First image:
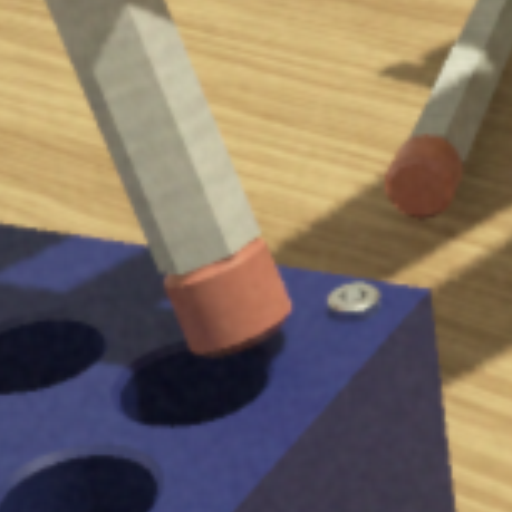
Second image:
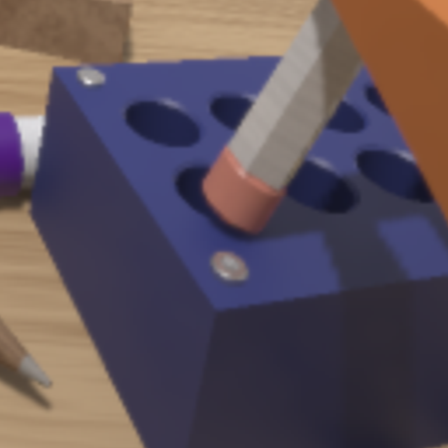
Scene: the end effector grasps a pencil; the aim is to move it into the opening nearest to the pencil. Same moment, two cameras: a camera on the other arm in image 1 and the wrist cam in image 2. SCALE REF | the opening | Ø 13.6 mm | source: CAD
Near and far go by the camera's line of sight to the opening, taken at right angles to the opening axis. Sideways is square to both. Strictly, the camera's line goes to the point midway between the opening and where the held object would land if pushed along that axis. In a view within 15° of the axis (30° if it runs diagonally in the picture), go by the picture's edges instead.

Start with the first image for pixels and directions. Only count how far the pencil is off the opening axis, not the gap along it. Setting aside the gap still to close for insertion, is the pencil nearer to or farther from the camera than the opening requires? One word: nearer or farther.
farther
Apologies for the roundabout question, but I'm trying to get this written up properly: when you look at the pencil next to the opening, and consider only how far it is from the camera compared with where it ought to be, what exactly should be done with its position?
Move it closer to the camera
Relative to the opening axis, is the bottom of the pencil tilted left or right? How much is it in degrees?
right, 13 degrees
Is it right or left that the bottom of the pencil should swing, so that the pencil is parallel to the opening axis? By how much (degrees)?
left, 13 degrees
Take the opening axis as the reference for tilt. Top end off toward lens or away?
away
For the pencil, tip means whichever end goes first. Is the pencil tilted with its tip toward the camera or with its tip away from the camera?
It's tilted 16° with its tip toward the camera.
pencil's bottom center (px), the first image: x=245, y=336
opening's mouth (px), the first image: x=192, y=380
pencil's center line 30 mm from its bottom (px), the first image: x=122, y=41
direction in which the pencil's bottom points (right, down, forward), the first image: [0.36, 0.92, 0.14]
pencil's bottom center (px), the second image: x=229, y=210
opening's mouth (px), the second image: x=218, y=190
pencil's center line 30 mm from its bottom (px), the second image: x=330, y=49
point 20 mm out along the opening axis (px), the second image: x=242, y=79
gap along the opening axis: 1.6 mm
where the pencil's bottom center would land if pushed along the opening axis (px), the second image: x=227, y=218
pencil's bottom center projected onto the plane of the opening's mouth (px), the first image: x=247, y=350
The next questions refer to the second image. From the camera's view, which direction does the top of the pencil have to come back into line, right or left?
Left
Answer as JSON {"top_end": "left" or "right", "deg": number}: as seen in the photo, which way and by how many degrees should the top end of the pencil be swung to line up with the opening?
{"top_end": "left", "deg": 18}
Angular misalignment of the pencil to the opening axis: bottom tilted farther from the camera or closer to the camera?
closer
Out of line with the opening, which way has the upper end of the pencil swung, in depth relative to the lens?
Away from the lens
